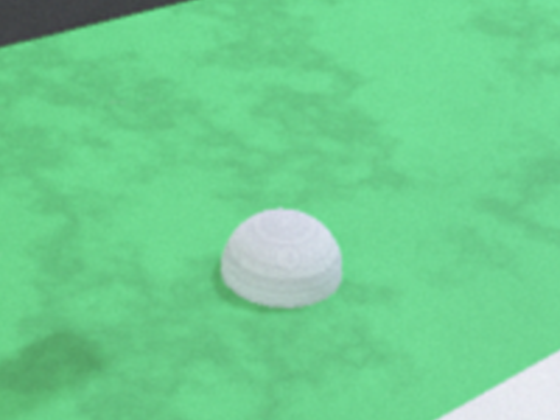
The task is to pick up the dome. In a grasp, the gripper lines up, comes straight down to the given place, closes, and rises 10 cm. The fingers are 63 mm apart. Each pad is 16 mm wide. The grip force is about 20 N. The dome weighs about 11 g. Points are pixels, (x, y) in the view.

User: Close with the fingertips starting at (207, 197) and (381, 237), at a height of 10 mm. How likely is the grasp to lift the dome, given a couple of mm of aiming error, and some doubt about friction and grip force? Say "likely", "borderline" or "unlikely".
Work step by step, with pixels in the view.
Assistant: Way in: clear.
The fingers overlap it by 8 mm from their tips.
They meet a corner or a slope.
That's too steep for friction to hold.
Answer: unlikely
